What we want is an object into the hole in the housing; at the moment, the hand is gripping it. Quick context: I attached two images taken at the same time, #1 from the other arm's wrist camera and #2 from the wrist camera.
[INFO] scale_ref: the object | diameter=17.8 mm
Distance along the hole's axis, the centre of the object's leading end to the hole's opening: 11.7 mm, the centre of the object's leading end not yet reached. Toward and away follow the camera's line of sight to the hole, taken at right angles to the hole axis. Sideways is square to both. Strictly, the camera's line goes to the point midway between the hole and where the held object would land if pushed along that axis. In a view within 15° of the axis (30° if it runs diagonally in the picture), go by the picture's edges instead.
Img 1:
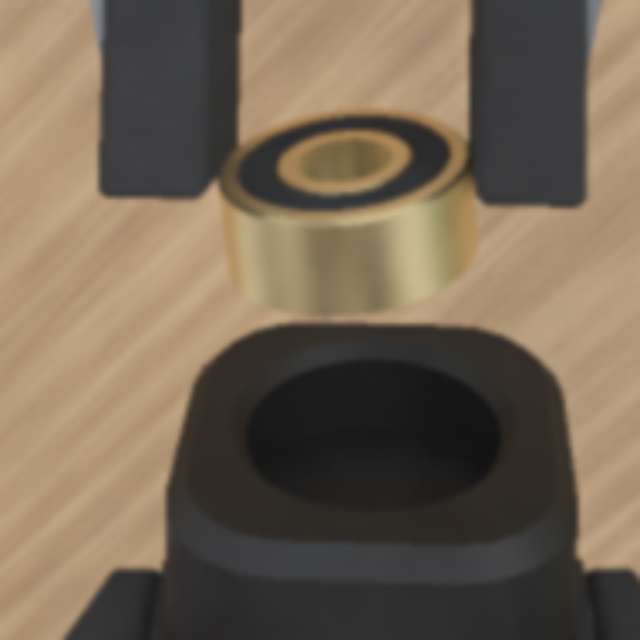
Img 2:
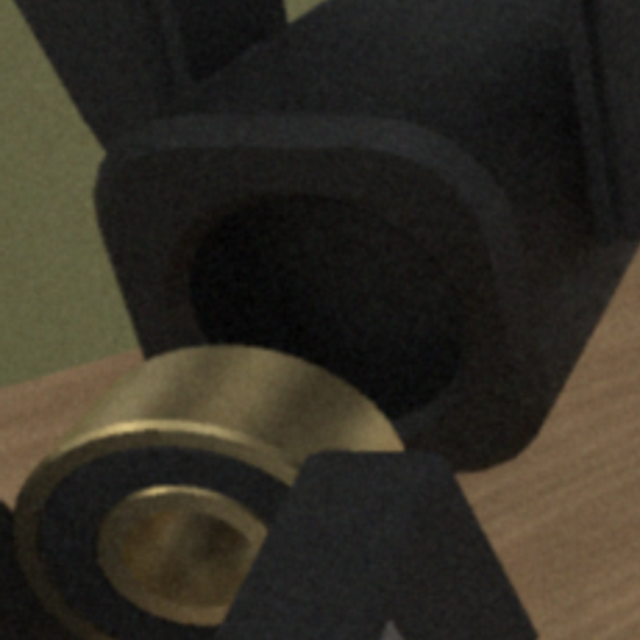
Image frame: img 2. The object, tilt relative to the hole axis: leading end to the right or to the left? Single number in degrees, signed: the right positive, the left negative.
-4

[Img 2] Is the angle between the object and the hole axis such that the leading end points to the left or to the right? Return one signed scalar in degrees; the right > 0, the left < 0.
-4

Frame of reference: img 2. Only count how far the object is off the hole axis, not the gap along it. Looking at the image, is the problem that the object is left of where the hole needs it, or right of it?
It's right of it.

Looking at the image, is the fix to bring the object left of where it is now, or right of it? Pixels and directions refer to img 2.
The fix is to bring it left.

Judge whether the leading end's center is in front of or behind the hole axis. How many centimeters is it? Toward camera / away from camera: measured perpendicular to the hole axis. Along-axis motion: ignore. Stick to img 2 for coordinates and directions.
0.0 cm

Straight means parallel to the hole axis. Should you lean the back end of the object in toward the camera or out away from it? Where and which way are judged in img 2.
away

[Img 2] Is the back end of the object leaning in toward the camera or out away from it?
toward
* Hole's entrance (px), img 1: [373, 417]
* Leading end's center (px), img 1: [353, 248]
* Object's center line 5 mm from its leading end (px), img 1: [346, 182]
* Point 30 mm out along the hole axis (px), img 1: [375, 11]
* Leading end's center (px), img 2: [251, 473]
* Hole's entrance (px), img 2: [319, 325]
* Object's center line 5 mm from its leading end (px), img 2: [207, 536]
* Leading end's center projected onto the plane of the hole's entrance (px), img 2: [350, 352]
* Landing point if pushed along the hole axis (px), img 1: [352, 399]

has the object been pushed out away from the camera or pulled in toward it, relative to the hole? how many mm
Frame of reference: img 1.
pushed out away from the camera, 2 mm

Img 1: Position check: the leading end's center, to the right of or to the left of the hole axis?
Left

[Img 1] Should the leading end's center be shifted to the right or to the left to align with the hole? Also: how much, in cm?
0.2 cm right
